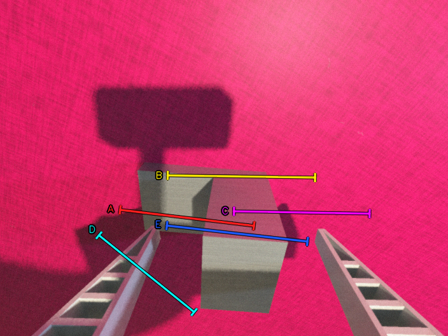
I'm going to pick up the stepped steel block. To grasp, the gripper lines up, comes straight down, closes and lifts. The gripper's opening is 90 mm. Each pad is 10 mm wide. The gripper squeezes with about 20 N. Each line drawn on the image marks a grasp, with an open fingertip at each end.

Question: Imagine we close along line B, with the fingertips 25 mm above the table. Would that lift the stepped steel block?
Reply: No
